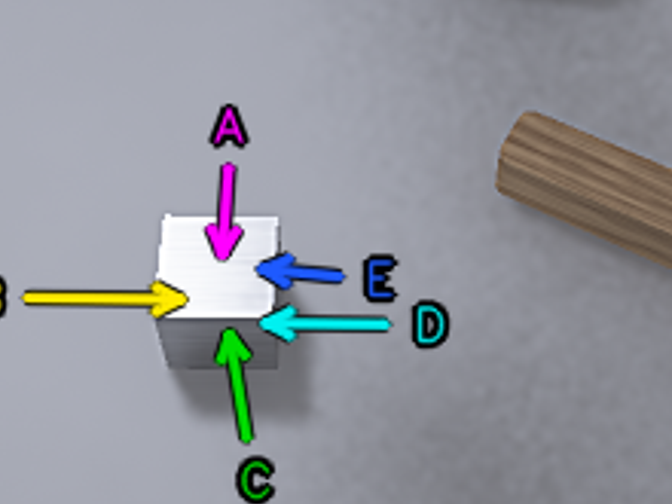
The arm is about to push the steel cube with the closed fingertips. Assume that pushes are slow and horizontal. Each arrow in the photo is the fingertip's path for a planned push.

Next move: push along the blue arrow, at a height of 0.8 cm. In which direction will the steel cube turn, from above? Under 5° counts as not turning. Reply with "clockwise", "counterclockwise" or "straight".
counterclockwise

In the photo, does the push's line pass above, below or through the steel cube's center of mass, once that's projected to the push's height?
Above it

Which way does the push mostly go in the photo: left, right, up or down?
left

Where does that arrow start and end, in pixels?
From (339, 276) to (263, 269)
